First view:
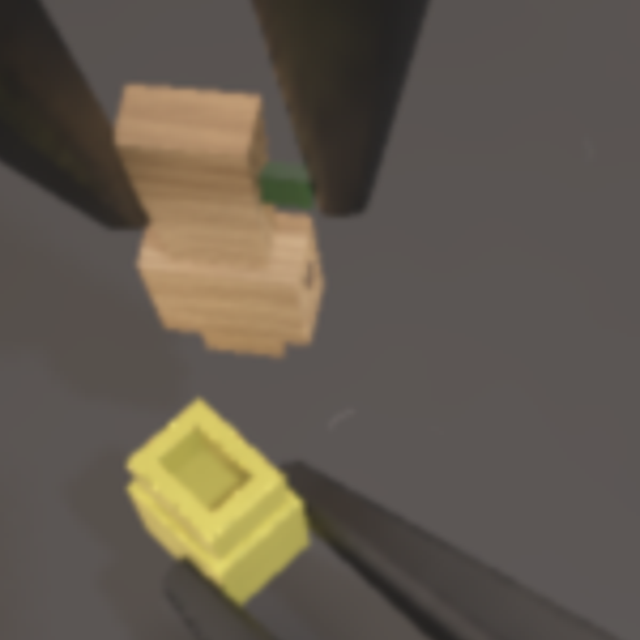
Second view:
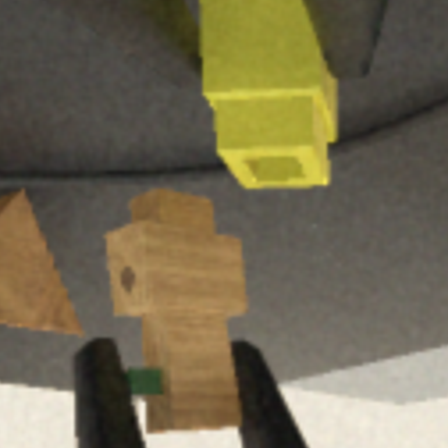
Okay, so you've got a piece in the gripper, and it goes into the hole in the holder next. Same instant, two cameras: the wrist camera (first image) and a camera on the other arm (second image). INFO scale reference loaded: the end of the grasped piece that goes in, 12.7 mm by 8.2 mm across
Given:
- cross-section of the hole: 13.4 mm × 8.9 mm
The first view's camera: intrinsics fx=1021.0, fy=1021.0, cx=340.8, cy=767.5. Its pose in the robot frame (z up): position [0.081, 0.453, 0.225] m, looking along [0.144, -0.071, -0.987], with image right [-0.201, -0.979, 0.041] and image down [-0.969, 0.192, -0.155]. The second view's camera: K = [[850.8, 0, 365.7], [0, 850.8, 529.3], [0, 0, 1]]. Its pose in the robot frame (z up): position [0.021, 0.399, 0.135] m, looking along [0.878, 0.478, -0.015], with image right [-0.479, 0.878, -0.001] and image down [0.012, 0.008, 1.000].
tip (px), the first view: (251, 330)
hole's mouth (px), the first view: (204, 468)
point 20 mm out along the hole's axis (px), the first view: (178, 393)
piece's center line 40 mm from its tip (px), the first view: (191, 138)
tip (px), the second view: (171, 198)
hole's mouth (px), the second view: (276, 170)
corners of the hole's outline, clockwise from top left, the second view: (241, 158), (296, 156), (307, 180), (257, 182)
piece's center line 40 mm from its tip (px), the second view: (194, 414)
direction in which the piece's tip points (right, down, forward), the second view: [-0.09, -0.99, -0.10]
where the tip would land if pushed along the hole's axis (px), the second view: (171, 195)
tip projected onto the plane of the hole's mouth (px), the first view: (251, 332)
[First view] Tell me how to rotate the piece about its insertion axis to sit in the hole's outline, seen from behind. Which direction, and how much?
Clockwise, 35 degrees
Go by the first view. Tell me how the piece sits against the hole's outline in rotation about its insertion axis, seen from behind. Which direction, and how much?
Counterclockwise, 35 degrees
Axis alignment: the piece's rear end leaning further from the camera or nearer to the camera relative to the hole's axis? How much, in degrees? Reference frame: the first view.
nearer, 2°
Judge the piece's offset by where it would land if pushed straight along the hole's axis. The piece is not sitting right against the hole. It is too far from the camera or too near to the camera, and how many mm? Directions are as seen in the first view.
Too far from the camera, by 21.8 mm.
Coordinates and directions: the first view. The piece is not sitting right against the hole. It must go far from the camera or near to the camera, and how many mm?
Near to the camera, by 21.8 mm.
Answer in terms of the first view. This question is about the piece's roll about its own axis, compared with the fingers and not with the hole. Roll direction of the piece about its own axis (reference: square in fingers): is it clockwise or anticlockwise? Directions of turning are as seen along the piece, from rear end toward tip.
clockwise
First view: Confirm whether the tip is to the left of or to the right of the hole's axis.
right
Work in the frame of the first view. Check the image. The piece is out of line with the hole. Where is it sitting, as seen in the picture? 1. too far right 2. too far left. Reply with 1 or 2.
1
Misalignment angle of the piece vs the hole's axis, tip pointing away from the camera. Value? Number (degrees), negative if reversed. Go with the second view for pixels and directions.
1
